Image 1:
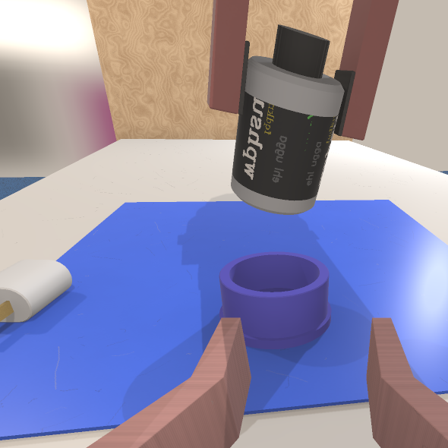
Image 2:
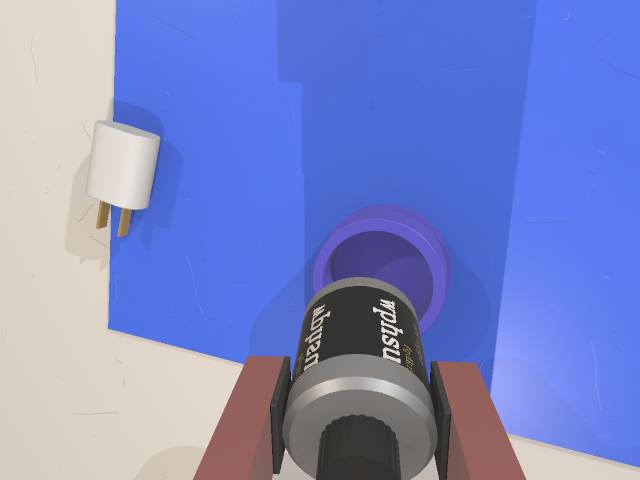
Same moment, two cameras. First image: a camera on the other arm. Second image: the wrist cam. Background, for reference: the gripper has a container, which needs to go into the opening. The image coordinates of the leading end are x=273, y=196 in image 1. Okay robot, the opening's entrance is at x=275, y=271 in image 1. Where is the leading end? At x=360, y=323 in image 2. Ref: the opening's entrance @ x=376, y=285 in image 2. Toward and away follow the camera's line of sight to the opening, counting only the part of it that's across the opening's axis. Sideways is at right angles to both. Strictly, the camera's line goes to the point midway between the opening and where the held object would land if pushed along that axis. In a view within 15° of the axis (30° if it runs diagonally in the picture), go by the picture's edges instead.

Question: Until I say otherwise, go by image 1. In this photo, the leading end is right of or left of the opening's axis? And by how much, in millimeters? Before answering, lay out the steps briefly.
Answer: Leading end at x=273, y=196, opening at x=275, y=271
Gap along the axis ≈ 38.5 mm
Pushed straight in, it lands at x=275, y=272
Its miss has a component of 0.6 px right
Scale that way ≈ 1.98 px/mm
Offset = 0.6 / 1.98 = 0.3 mm
Answer: right, 0.3 mm

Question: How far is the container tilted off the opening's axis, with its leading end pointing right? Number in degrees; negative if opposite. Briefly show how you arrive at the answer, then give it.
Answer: Leading end at x=273, y=196
50 mm back along its center line: x=296, y=74
If it were straight, that would be at x=269, y=69
The difference has a component of 26.6 px right
At about 2.6 px/mm, that's 26.6 / 2.6 = 10.2 mm
Its rear end leans asin(10.2 / 50) = 12° that way, so its leading end points left
Answer: -12

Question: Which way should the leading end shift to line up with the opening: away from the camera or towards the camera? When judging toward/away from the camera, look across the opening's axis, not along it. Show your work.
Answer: Image 1: leading end at x=273, y=196, opening at x=275, y=271
Image 2: leading end at x=360, y=323, opening at x=376, y=285
Let g be the gap along the axis, d the offset away from image 1's camera, and s the offset to the right in image 1
s ≈ 0.3 mm
In image 1 it looks 34.3 mm out along the axis: 0.91 g + 0.41 d = 34.3
In image 2 it looks 14.3 mm out along the axis: 0.33 g - 0.92 d - 0.22 s = 14.3
Solving: g = 38.5 mm, d = -1.8 mm
Answer: away

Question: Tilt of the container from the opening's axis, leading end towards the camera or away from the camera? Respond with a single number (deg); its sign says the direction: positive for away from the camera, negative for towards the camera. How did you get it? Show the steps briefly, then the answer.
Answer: If it were straight, the container would be seen about 77° from end-on
It's seen about 67° from end-on
Its rear end leans 77 - 67 = 10° towards the camera, so its leading end points away from the camera
Answer: 10
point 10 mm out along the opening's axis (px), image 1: x=274, y=253
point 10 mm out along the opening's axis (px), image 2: x=372, y=292
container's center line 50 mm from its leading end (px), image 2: x=358, y=439
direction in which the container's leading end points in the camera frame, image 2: [0.08, -0.42, 0.90]
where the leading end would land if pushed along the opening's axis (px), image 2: x=376, y=289
